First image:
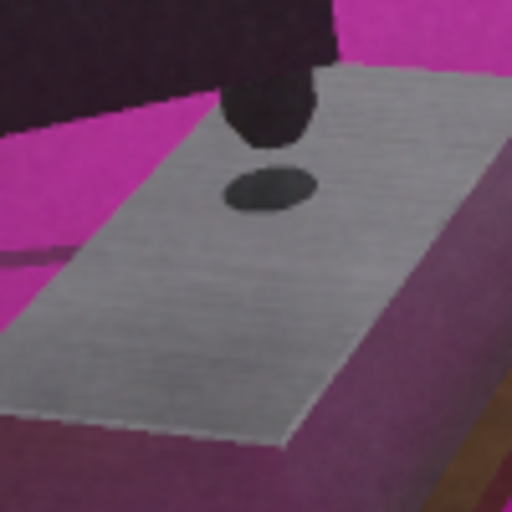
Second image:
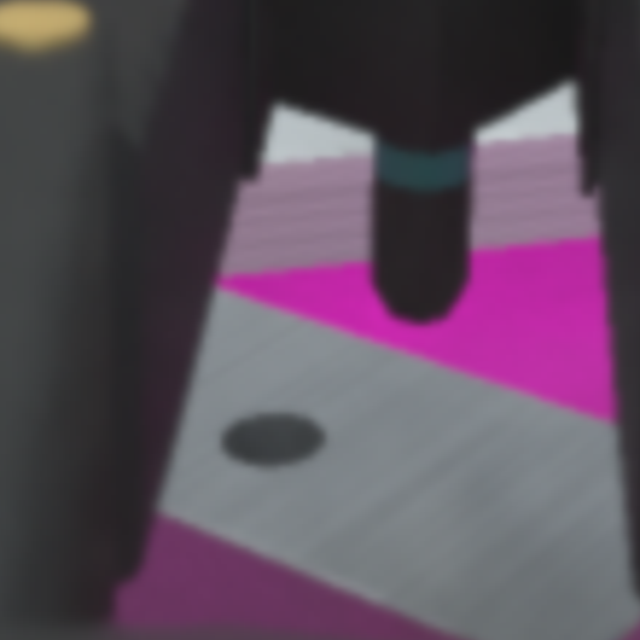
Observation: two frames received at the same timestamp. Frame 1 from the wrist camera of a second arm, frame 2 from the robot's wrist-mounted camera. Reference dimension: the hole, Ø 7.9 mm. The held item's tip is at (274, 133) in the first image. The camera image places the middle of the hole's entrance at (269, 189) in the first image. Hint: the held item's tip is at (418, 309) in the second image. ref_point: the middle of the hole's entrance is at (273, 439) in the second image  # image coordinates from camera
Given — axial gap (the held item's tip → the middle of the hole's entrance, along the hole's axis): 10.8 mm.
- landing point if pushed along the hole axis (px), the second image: (420, 439)
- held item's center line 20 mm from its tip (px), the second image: (426, 51)
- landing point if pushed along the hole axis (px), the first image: (294, 251)

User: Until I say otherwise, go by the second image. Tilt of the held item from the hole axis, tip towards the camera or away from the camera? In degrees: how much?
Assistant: 0°
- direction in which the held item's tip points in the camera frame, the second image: [-0.03, 0.94, 0.35]
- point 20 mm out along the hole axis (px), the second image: (262, 193)

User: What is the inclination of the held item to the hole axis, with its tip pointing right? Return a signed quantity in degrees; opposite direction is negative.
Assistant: -3

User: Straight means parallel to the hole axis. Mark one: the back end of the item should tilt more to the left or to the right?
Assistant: left

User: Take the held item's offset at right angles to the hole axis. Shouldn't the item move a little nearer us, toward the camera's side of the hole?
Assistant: No

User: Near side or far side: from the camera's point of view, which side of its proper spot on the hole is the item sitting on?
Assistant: Near side

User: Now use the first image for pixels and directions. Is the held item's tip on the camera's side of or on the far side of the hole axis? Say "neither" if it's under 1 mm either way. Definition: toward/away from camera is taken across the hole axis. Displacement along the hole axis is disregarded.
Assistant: camera's side
